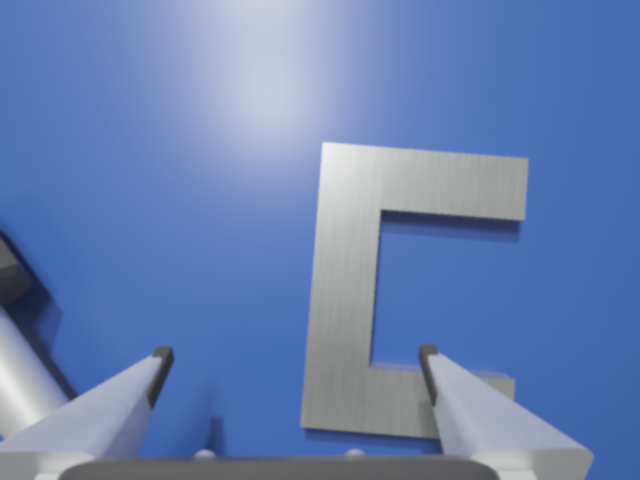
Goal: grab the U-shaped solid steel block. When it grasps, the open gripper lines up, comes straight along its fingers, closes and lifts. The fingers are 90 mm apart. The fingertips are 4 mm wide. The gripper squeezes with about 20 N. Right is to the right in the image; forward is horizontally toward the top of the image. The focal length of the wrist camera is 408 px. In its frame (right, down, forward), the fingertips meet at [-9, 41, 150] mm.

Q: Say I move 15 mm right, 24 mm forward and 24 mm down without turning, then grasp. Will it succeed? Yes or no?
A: No

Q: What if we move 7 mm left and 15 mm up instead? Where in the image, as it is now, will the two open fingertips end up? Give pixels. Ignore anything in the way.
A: [135, 363] and [407, 361]

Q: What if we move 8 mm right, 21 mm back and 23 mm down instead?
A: [211, 389] and [424, 388]

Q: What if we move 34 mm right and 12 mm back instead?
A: [265, 386] and [511, 384]
